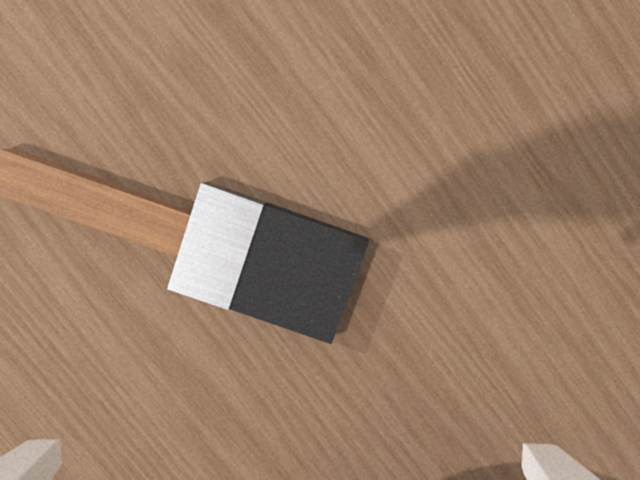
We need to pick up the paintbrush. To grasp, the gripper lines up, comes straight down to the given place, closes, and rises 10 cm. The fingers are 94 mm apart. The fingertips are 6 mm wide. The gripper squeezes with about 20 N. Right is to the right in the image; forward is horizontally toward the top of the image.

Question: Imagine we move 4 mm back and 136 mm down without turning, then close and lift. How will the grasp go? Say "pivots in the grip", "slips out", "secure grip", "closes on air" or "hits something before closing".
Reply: hits something before closing

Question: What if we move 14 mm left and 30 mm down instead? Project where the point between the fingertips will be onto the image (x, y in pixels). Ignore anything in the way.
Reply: (244, 392)

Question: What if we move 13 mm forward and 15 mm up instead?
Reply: (282, 423)

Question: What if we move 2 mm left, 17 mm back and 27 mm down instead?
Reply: (290, 461)
